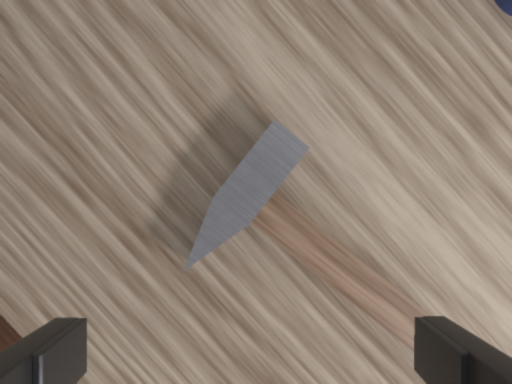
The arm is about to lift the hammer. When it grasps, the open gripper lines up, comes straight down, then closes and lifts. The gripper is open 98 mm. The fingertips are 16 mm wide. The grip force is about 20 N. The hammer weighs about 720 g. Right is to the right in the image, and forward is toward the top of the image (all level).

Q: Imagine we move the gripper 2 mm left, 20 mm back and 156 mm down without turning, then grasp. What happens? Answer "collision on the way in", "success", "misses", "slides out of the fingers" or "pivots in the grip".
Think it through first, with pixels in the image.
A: Open fingertips: (179, 281) and (318, 281)
Their height above the table: 15 mm
Way in: a finger hits the hammer at (320, 272).
Answer: collision on the way in
